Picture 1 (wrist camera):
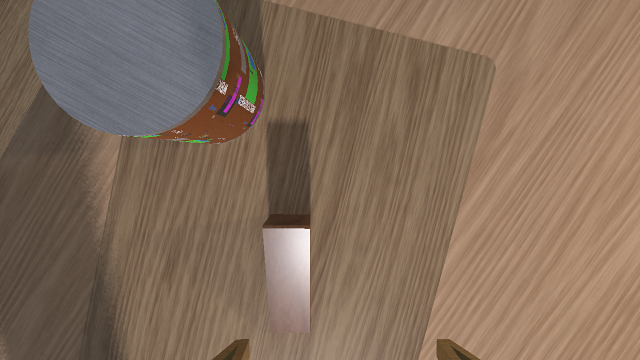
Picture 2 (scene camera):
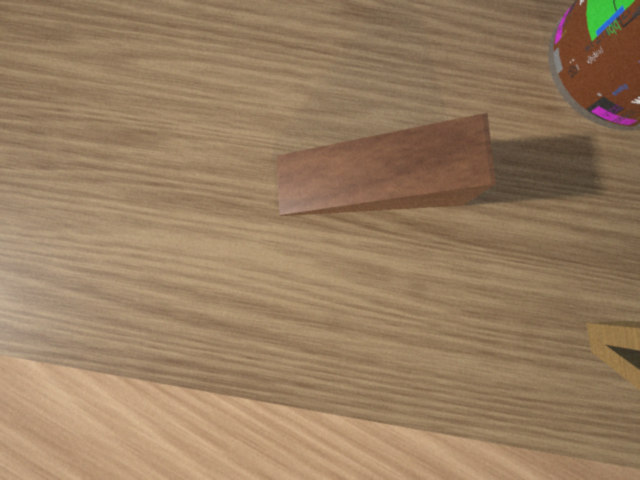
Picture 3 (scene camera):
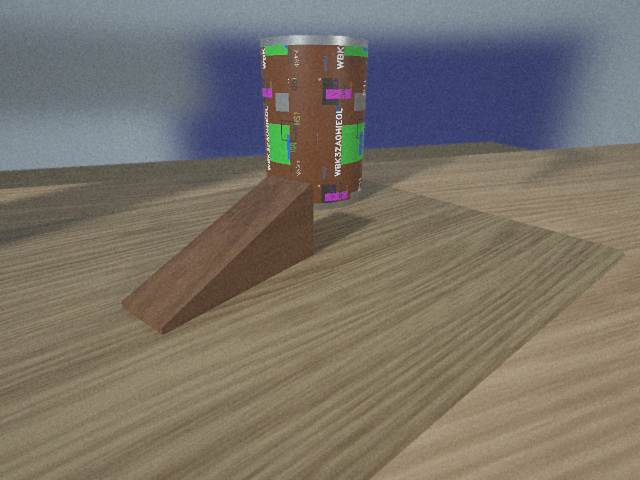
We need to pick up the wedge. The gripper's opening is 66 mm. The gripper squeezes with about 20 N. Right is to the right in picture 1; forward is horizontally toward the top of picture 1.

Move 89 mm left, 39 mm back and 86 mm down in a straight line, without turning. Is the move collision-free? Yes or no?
Yes
